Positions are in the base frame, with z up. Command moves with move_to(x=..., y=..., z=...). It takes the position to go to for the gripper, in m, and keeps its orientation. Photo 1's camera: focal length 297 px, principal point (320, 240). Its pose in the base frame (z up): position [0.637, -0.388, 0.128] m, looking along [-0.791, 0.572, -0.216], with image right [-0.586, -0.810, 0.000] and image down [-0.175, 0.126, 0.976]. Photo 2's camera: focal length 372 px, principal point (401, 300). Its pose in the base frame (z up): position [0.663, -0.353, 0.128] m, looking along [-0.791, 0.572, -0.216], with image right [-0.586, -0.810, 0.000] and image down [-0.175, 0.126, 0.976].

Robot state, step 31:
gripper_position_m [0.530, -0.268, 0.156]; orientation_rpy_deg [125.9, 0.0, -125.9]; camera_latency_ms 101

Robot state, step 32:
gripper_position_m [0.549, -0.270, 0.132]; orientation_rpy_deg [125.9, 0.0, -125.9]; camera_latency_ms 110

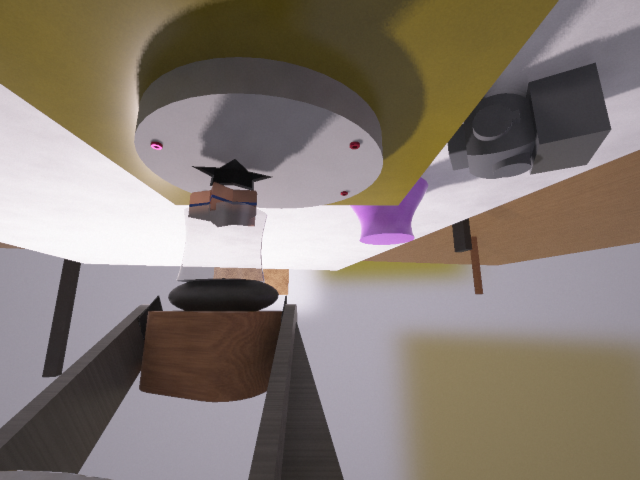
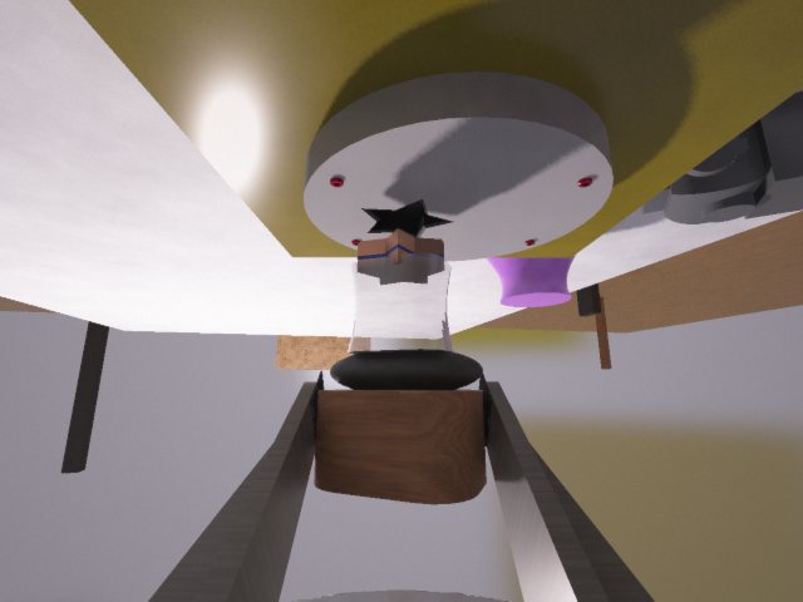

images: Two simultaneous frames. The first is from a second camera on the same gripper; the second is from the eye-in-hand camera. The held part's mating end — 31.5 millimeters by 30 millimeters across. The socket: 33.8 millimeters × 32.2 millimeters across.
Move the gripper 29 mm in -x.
move_to(x=0.520, y=-0.270, z=0.132)
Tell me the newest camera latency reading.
110 ms
